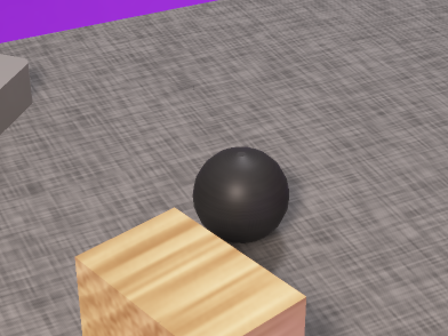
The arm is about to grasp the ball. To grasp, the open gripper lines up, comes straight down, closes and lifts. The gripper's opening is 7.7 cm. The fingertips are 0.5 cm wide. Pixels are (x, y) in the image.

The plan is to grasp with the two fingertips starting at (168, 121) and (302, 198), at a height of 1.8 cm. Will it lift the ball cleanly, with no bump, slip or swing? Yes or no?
No
